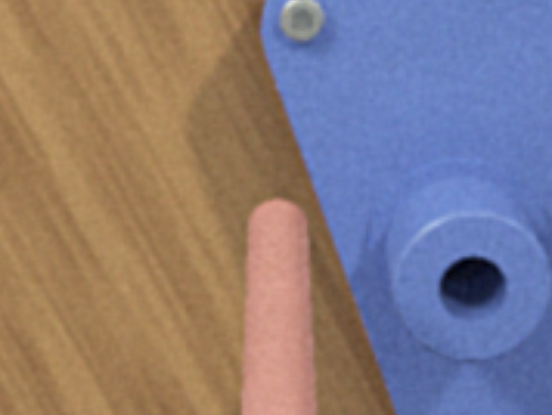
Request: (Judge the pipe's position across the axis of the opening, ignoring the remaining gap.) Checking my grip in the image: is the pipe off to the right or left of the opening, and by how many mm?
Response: Left, 19.4 mm
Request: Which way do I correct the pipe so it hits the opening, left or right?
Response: right
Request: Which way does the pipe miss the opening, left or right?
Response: left
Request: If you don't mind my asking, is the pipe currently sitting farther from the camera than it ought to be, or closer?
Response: closer
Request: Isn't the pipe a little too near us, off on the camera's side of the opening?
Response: Yes
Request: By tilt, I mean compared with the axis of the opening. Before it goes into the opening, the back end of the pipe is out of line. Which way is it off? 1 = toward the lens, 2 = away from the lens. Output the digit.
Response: 2
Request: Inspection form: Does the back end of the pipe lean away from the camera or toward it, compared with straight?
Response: The back end leans 10° away from the camera.
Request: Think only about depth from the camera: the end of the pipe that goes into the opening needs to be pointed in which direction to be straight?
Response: Away from the camera
